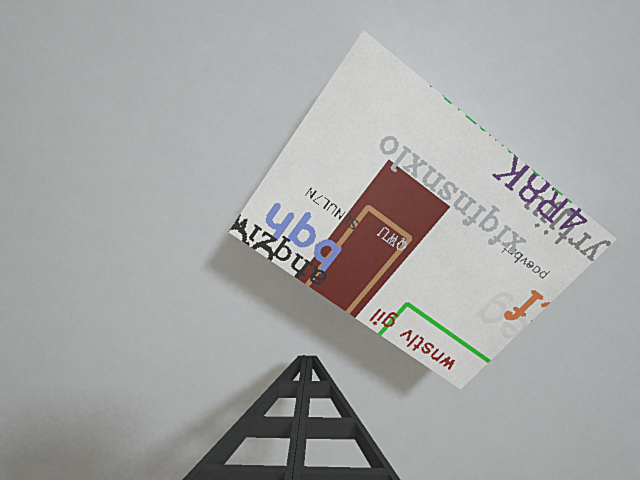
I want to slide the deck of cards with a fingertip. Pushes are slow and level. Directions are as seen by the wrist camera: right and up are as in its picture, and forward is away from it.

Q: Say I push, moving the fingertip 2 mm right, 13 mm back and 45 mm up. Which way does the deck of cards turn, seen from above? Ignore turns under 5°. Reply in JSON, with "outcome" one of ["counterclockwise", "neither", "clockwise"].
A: {"outcome": "clockwise"}
